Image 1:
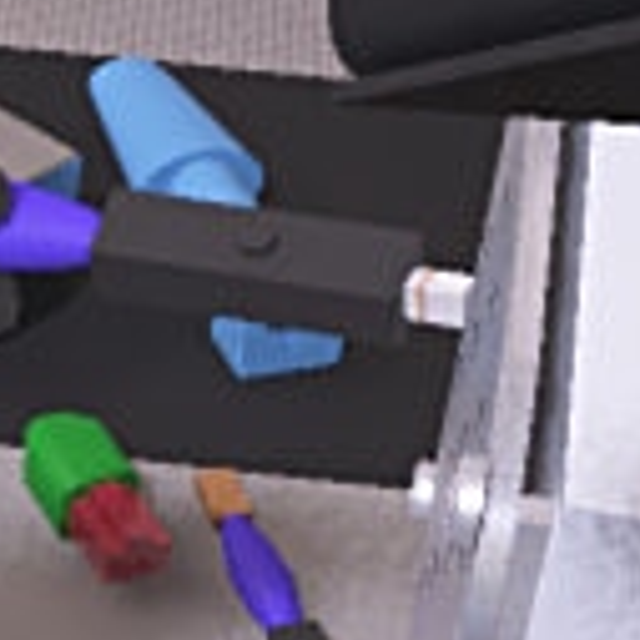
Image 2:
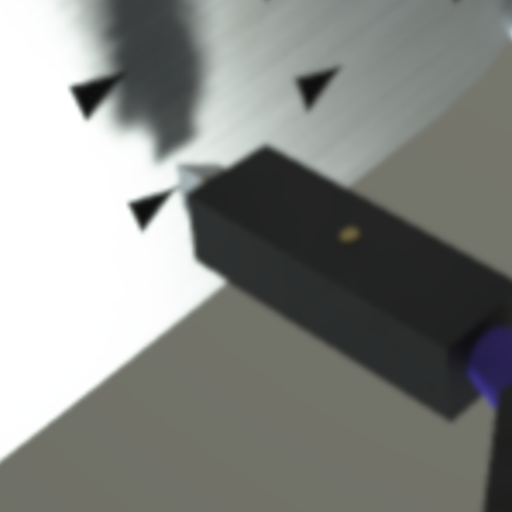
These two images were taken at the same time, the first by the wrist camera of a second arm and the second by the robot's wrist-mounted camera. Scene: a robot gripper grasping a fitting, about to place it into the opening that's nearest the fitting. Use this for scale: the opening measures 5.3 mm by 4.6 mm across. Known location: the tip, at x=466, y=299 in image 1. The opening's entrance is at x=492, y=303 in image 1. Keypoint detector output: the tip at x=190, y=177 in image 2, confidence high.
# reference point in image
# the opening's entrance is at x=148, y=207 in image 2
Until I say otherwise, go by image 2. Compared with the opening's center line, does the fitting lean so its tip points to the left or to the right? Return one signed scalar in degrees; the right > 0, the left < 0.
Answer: -12
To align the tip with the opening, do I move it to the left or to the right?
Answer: left
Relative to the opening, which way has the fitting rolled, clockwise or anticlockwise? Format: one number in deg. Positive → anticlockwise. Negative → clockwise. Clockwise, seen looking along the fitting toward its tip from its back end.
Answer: -17
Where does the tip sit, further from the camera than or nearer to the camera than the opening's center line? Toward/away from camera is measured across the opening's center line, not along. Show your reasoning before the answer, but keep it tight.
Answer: Image 2: tip at x=190, y=177, opening at x=148, y=207
Image 1: tip at x=466, y=299, opening at x=492, y=303
Let g be the gap along the axis, d the offset away from image 2's camera, and s the offset to the right in image 2
s ≈ 3.9 mm
In image 2 it looks 0.4 mm out along the axis: 0.78 g + 0.62 d - 0.01 s = 0.4
In image 1 it looks 0.1 mm across the axis (down is positive): -0.9 d - 0.43 s = 0.1
Solving: g = 2.1 mm, d = -2.0 mm
=> nearer
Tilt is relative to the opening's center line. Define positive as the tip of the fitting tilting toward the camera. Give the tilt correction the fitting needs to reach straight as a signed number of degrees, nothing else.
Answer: 6
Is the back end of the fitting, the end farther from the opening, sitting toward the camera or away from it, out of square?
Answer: Toward the camera
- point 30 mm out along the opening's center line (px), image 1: x=153, y=246
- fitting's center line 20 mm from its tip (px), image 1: x=251, y=264
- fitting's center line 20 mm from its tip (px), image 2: x=354, y=274
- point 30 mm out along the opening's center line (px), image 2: x=355, y=447
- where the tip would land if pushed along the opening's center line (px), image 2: x=177, y=163
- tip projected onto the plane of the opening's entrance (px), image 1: x=490, y=303
